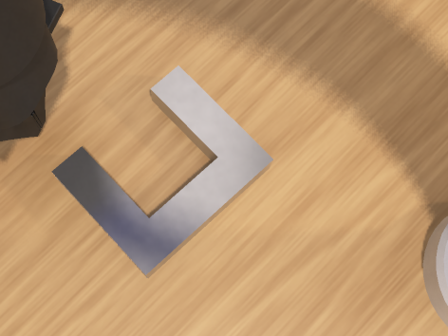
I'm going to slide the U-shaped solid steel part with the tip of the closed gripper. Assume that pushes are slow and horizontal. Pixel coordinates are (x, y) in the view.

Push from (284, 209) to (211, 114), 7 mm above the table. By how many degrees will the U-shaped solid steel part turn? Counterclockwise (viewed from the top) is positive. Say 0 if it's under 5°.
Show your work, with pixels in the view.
In the view, it goes mostly up.
The center of mass is at (171, 178).
The push's line passes right of the center of mass.
Pushing up, right of the center of mass, turns it counterclockwise.
Answer: 35
